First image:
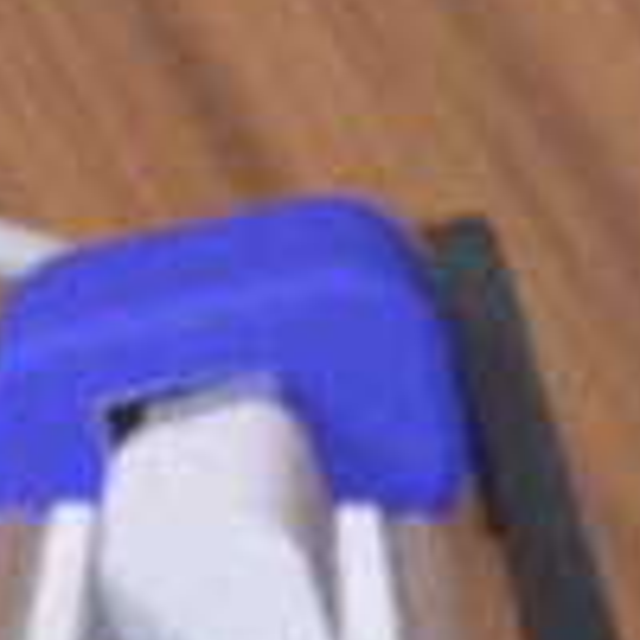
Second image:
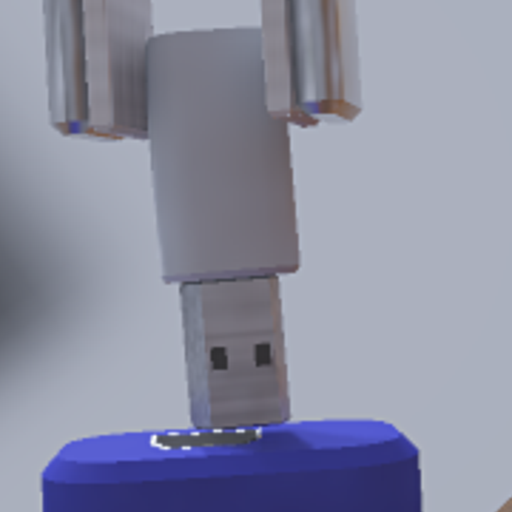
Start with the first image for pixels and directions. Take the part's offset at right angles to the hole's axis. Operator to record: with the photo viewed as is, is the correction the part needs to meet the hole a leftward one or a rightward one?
Leftward
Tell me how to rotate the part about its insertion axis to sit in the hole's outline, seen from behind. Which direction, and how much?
Clockwise, 5 degrees
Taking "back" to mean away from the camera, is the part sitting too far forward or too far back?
too far forward
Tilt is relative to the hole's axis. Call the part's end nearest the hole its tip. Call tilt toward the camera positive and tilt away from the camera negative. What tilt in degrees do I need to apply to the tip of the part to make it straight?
+2°
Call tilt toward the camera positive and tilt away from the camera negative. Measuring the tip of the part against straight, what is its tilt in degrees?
-2°
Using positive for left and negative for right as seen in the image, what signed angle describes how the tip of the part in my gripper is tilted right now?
-2°
